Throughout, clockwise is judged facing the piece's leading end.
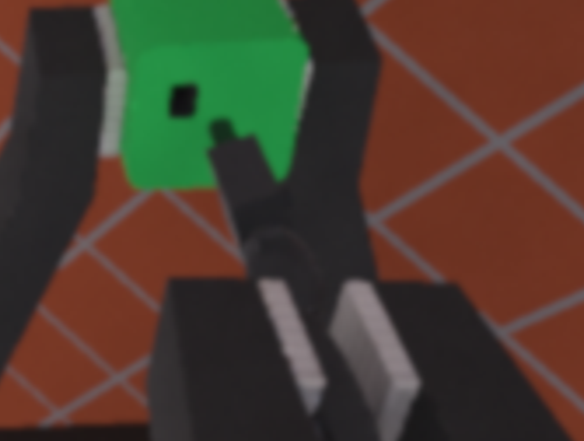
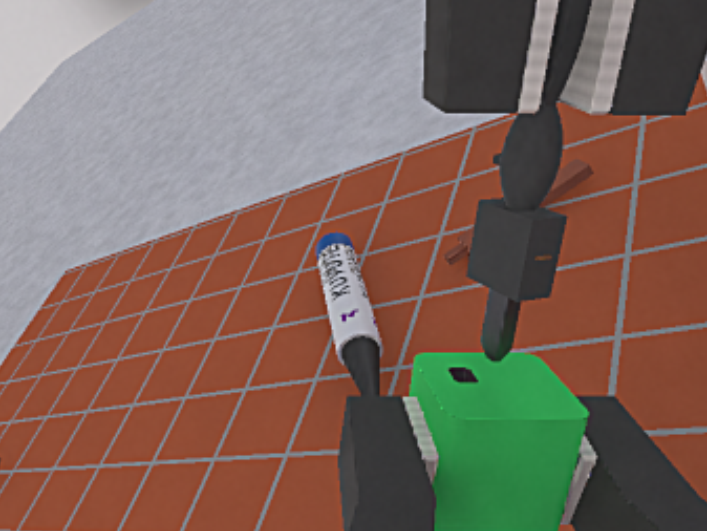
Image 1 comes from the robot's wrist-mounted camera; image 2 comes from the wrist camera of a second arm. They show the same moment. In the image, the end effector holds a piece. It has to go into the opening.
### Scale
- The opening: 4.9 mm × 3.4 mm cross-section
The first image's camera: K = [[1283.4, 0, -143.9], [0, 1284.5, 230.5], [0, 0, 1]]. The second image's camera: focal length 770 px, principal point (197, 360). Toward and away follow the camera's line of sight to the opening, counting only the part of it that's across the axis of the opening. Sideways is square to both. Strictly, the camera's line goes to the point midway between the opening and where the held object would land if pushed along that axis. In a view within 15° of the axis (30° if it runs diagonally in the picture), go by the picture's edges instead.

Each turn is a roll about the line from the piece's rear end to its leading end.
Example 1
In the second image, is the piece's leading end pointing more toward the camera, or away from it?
away

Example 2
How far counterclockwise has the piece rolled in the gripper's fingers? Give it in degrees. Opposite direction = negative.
-24.0

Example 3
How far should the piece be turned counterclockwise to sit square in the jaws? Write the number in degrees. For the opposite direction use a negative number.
24.0
